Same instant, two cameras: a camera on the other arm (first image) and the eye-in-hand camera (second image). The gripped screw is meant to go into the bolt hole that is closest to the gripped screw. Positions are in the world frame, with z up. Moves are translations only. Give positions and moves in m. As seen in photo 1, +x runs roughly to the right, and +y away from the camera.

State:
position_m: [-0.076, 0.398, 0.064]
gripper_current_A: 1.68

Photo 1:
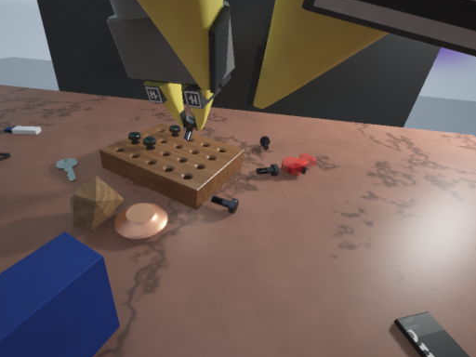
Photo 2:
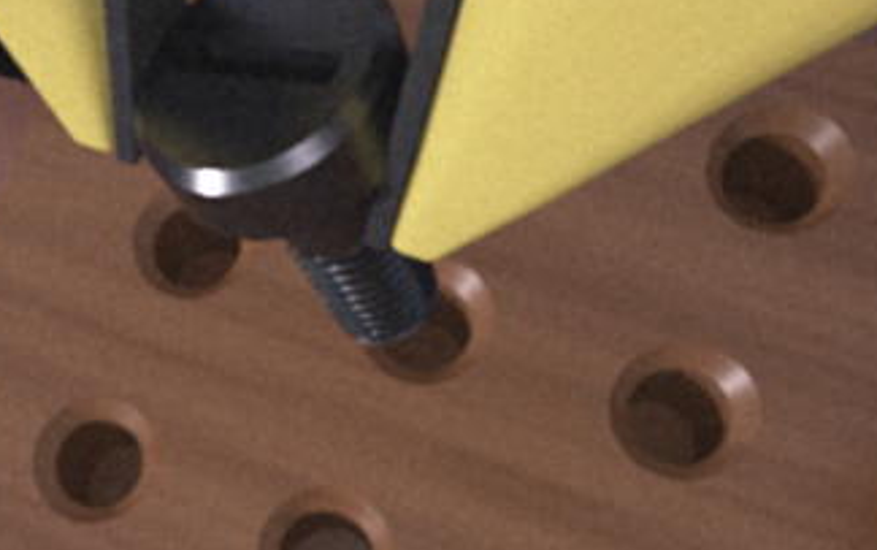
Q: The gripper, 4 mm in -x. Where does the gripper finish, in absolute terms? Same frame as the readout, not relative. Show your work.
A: Now at [-0.076, 0.398, 0.064]
Move by [-0.004, 0.000, 0.000]
x: -0.076 - 0.004 = -0.080
y: 0.398 + 0.000 = 0.398
z: 0.064 + 0.000 = 0.064
Answer: [-0.080, 0.398, 0.064]

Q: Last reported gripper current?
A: 1.68 A
